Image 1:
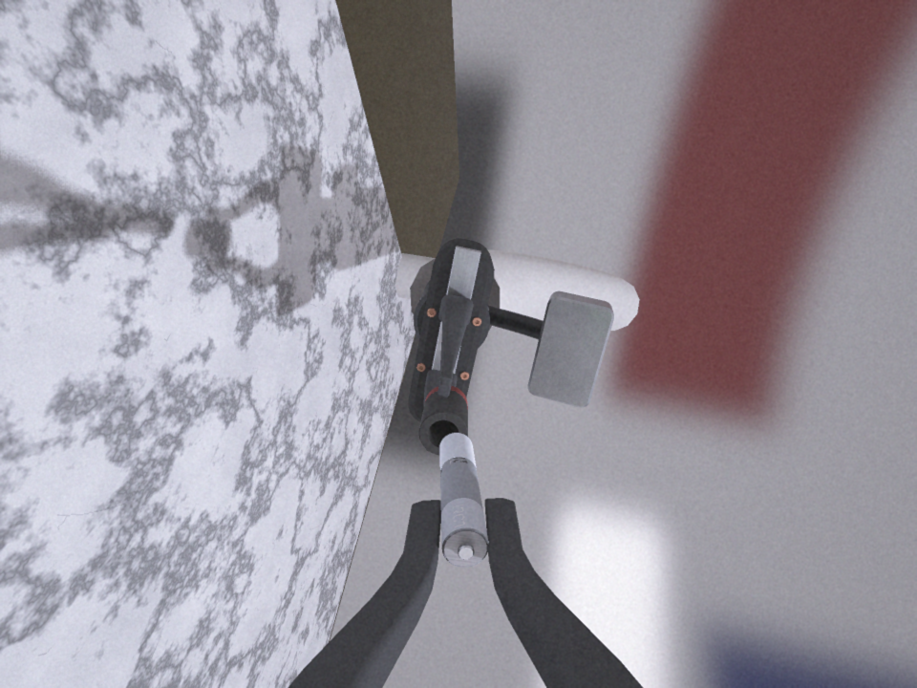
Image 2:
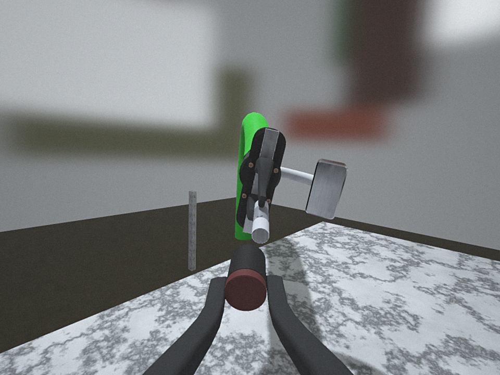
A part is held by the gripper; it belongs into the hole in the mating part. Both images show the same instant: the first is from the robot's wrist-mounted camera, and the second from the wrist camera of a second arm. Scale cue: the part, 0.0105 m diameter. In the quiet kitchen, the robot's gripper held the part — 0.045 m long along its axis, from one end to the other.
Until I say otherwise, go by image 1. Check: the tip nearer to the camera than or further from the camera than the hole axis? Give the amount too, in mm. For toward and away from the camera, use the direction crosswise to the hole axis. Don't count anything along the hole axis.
Nearer, 5.7 mm
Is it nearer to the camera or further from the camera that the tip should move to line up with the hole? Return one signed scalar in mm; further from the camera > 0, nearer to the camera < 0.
+5.7
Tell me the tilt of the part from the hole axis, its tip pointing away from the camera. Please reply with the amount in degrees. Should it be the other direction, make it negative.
+1
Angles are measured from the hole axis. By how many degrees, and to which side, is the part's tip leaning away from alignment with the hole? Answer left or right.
4 degrees, left
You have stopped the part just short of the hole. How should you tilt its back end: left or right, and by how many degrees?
Left, 4°
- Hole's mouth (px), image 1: (443, 434)
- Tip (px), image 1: (456, 447)
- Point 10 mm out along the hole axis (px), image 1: (442, 448)
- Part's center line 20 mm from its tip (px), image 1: (459, 484)
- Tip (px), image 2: (260, 236)
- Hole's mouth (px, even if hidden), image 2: (248, 259)
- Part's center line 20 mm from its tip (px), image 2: (261, 220)
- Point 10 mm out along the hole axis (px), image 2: (249, 249)
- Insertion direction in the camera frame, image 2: [-0.04, 0.25, -0.97]
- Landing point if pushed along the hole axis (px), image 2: (260, 253)
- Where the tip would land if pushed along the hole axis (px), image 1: (457, 420)
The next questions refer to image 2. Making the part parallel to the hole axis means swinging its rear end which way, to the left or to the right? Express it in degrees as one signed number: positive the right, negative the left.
-1
